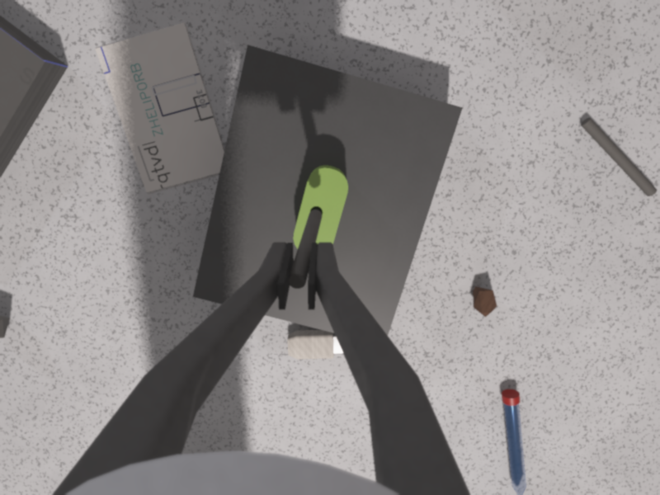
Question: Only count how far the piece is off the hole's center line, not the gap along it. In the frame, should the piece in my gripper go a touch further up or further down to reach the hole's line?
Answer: down
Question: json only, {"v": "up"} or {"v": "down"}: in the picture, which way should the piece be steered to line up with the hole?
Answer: {"v": "down"}
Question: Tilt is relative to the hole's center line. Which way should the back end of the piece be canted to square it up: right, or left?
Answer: It should be canted right.
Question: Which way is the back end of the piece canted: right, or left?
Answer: It's canted left.
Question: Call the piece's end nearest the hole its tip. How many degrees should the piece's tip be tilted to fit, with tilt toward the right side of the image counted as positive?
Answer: -4°
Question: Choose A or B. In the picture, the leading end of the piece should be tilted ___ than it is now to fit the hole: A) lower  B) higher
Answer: A
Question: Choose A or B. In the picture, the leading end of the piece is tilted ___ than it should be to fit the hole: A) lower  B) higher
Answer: B
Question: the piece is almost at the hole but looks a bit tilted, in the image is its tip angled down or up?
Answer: its tip is angled up.
